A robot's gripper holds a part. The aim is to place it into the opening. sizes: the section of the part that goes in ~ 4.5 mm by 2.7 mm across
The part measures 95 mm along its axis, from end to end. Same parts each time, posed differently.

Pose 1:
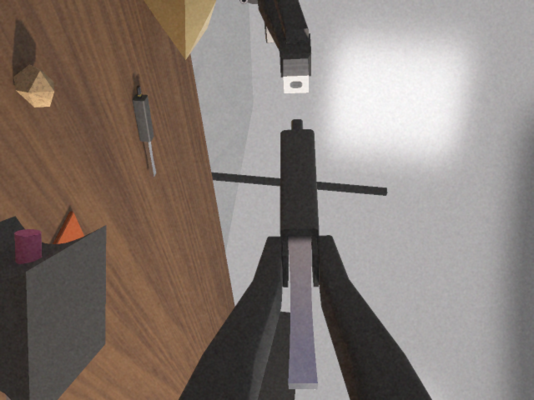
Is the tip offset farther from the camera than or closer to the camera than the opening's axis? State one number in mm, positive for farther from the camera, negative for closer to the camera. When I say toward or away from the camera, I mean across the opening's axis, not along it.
0.0
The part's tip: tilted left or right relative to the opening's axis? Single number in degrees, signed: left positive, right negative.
0
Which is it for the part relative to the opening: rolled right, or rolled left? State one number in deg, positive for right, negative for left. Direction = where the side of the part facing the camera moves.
0
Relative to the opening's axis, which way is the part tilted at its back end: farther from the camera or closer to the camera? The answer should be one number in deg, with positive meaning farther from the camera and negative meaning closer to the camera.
0
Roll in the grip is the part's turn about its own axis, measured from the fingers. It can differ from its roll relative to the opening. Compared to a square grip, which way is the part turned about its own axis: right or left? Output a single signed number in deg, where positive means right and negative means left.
0
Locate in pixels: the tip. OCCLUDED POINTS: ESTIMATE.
(297, 121)
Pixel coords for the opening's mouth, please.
(296, 84)
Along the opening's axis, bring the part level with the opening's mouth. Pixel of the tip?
(296, 84)

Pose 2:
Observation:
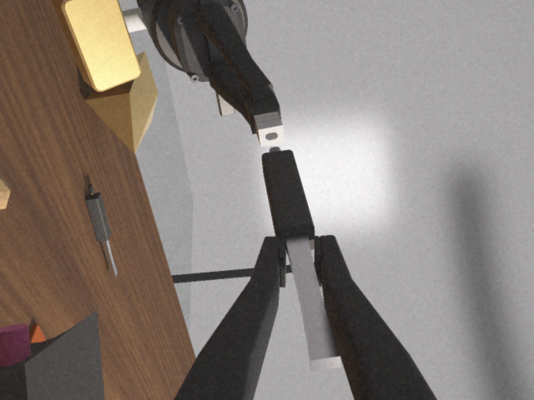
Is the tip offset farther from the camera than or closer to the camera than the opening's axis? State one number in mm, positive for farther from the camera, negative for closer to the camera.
1.1
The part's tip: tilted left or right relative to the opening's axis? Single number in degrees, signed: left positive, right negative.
-3
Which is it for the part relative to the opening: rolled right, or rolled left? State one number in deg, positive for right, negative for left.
2
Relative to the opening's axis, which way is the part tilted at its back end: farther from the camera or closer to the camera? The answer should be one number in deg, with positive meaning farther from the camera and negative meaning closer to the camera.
-3
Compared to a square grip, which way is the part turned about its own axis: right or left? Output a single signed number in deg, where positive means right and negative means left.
-2
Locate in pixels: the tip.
(274, 149)
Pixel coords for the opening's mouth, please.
(271, 136)
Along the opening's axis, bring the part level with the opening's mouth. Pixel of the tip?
(271, 139)

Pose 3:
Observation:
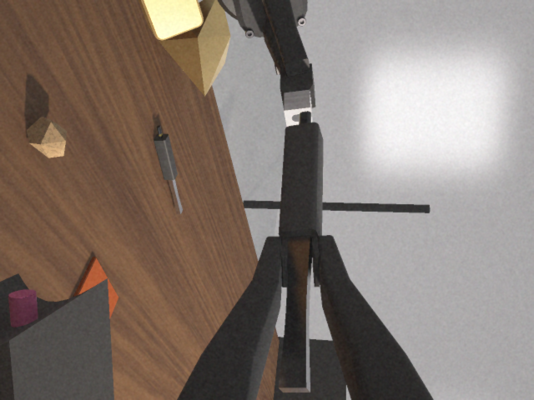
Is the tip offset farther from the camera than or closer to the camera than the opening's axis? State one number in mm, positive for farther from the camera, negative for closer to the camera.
-6.0
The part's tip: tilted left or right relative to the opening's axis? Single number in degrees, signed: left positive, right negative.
-3
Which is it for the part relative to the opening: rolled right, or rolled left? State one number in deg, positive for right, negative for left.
-7
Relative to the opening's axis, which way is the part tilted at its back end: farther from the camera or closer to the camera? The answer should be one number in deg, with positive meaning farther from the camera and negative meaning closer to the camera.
7
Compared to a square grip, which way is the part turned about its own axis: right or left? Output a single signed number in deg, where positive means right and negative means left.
-13
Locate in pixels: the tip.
(305, 114)
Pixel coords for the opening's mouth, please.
(298, 117)
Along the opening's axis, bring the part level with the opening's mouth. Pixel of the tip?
(305, 104)
